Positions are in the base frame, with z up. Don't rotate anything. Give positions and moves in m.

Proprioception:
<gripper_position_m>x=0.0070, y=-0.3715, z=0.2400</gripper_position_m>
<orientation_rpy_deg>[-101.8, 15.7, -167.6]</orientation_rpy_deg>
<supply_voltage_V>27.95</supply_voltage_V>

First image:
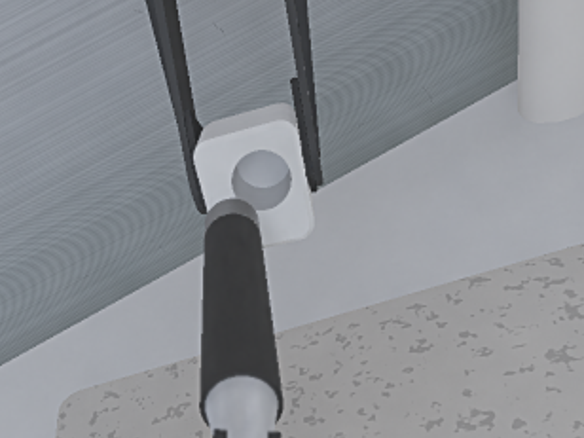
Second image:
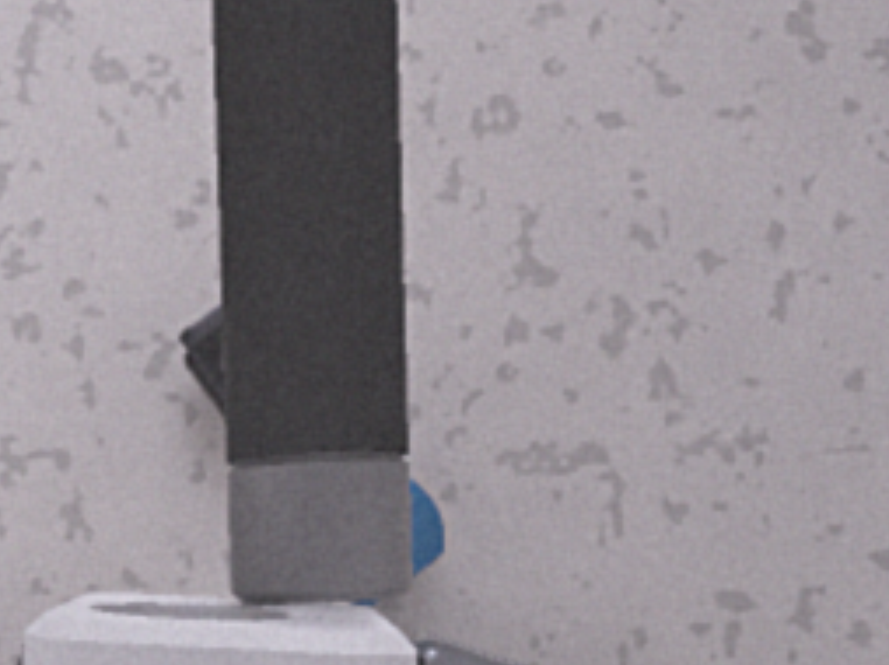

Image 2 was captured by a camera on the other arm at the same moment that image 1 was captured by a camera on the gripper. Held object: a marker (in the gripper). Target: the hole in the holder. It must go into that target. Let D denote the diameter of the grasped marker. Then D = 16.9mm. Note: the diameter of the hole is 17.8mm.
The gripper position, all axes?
x=0.0070, y=-0.3715, z=0.2400
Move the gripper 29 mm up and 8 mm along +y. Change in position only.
x=0.0000, y=0.0080, z=0.0290
